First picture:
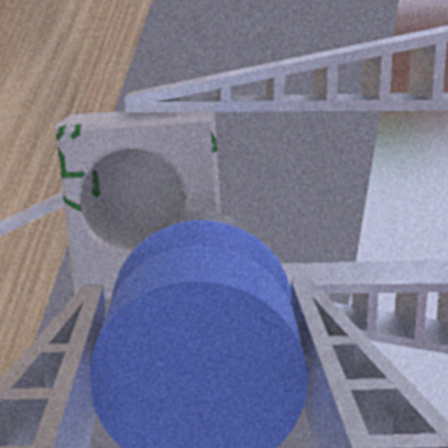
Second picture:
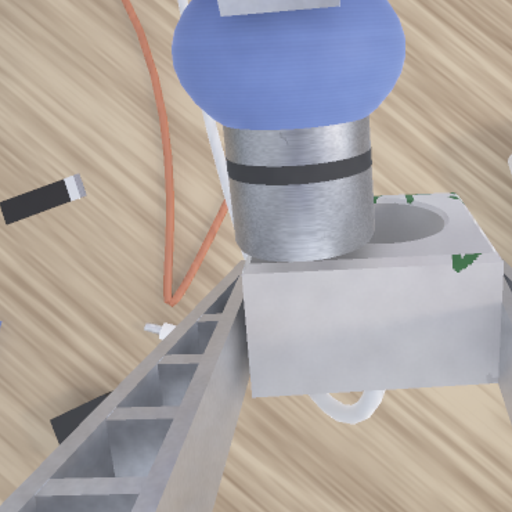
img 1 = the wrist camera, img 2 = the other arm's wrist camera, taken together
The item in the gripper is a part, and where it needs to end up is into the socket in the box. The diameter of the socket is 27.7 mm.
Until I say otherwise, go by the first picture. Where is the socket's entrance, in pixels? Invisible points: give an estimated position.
(132, 201)
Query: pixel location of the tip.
(205, 255)
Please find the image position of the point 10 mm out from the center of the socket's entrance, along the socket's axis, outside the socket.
(129, 210)
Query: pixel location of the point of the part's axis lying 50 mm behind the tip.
(200, 342)
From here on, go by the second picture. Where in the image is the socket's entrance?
(380, 218)
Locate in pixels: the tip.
(306, 238)
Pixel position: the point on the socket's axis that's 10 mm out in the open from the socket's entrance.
(379, 174)
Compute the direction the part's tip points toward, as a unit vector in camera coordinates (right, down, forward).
[0.05, 0.96, 0.26]
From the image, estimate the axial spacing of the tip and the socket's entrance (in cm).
0.31 cm
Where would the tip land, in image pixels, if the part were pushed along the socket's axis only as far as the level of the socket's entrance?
(307, 253)
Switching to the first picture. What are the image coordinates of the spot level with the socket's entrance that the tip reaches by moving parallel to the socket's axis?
(204, 252)
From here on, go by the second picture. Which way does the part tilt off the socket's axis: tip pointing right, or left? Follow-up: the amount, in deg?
Right, 2 degrees
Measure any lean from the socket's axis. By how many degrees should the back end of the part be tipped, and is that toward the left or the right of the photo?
2°, toward the right.
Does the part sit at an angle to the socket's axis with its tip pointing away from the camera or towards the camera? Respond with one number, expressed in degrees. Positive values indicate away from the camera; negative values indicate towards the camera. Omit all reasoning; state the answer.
-2
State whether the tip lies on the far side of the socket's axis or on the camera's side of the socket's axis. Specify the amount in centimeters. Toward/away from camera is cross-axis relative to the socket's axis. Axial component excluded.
Camera's side, 1.84 cm
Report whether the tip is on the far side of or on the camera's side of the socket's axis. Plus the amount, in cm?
Camera's side, 1.84 cm
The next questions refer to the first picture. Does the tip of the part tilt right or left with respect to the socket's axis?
Right
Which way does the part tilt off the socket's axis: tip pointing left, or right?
Right
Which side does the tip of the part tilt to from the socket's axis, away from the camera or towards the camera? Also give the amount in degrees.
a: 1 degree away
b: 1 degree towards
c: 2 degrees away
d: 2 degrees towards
d
